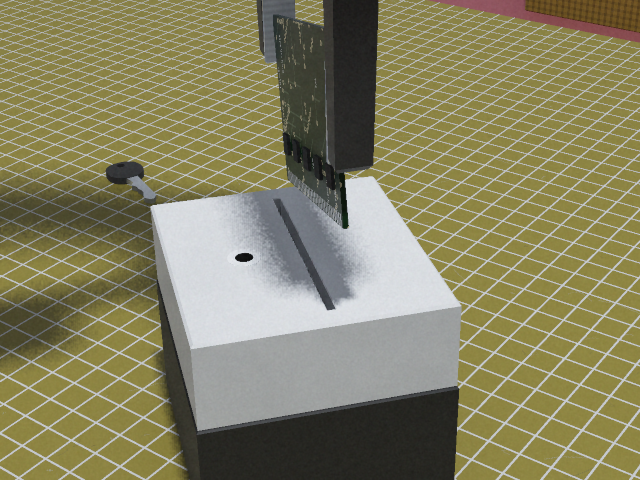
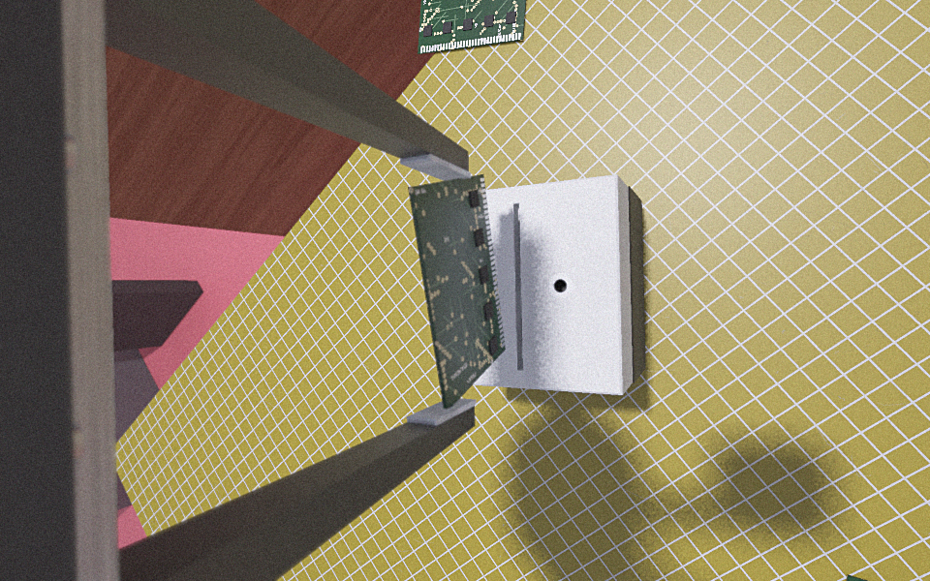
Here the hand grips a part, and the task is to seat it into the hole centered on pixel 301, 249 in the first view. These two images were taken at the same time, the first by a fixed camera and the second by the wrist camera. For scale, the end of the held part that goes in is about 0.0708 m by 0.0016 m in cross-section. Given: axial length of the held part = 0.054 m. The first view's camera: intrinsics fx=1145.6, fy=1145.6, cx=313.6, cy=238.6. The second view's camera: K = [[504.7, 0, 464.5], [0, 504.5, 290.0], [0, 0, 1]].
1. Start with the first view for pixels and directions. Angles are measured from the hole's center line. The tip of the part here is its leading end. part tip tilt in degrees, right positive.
3.6
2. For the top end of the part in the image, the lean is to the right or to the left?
left
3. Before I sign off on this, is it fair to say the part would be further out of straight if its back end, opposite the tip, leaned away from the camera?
Yes
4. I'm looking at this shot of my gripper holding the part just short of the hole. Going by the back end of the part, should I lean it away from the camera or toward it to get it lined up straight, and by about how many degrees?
Toward the camera, 14.4°
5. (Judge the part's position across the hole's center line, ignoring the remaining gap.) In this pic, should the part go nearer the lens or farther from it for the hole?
Farther
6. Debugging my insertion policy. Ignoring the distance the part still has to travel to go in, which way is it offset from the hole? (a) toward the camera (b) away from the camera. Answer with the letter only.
a
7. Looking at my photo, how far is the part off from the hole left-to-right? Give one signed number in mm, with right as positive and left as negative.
+4 mm
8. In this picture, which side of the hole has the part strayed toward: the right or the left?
It has strayed toward the right.
